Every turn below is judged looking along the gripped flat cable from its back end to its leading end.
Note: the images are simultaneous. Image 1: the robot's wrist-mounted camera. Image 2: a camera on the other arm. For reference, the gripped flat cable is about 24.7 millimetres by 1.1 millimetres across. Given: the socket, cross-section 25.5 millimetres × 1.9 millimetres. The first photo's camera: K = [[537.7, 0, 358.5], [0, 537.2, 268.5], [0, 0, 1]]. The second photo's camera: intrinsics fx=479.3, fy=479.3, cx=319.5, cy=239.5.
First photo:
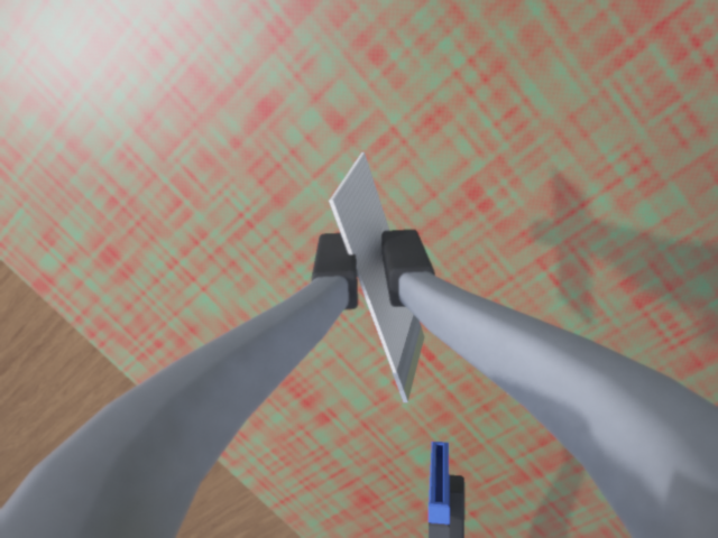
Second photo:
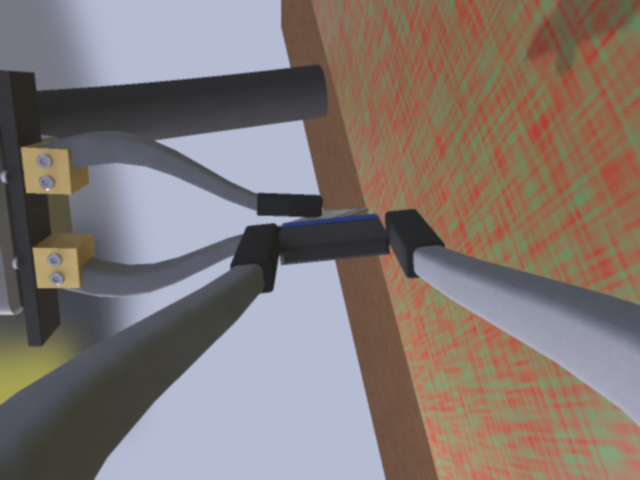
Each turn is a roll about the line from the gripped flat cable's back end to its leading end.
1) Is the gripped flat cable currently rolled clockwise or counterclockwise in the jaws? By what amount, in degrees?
Clockwise, 17°

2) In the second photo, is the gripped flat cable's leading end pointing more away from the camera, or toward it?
Toward
